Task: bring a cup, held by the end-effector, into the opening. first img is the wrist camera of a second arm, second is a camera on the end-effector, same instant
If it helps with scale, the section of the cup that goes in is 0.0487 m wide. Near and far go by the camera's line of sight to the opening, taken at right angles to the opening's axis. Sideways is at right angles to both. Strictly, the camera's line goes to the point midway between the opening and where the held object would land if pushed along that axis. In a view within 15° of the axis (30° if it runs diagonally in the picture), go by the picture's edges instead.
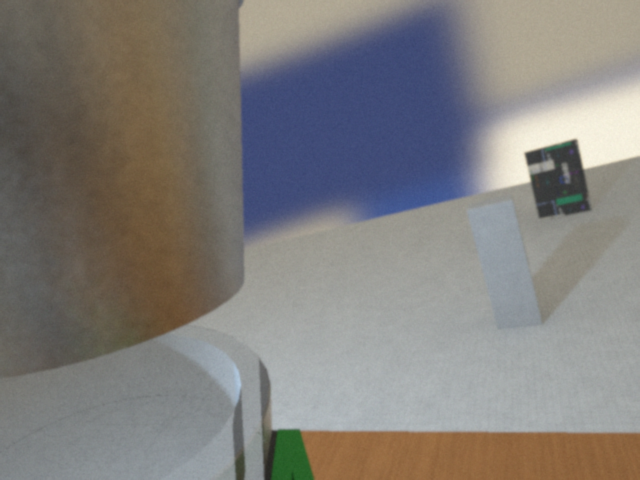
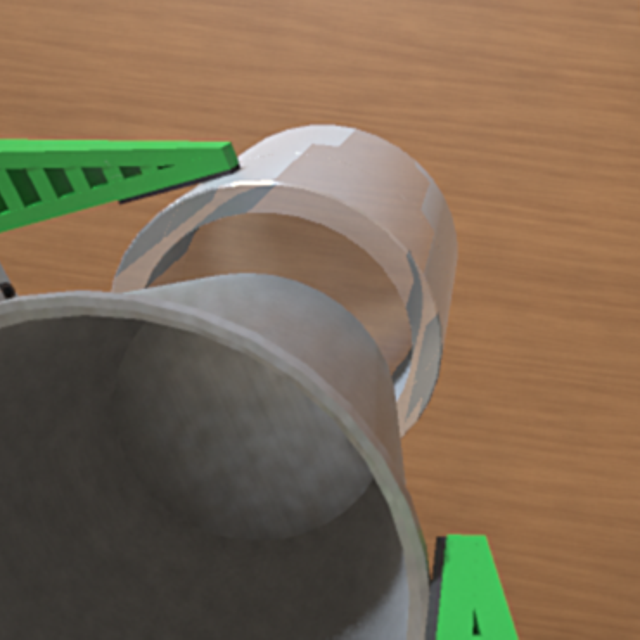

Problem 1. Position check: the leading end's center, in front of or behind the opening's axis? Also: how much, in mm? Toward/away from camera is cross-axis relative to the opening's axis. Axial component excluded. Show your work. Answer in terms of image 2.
Image 2: leading end at (254, 412), opening at (276, 341)
Image 1: leading end at (105, 306), opening at (97, 399)
Let g be the gap along the axis, d the offset away from image 2's camera, and s the offset to the right in image 2
s ≈ 3.0 mm
In image 2 it looks 11.9 mm out along the axis: 0.53 g + 0.85 d - 0.02 s = 11.9
In image 1 it looks 14.8 mm out along the axis: 0.85 g - 0.51 d + 0.1 s = 14.8
Solving: g = 18.6 mm, d = 2.5 mm
=> Behind, 2.5 mm
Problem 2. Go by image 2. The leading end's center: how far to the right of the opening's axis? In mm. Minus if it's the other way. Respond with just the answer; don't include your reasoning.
+3.0
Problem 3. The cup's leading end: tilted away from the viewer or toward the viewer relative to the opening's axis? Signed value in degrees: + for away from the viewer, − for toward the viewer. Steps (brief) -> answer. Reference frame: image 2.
If it were straight, the cup would be seen about 37° from end-on
It's seen about 29° from end-on
Its tail end leans 37 - 29 = 8° toward the viewer, so its leading end points away from the viewer
=> +8
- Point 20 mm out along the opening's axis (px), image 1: (81, 299)
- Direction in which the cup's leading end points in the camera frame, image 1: [0.15, 0.97, 0.19]
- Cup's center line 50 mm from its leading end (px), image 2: (106, 609)
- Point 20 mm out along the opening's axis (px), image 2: (241, 398)
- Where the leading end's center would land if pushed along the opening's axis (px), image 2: (284, 358)
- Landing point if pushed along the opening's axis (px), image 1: (118, 398)
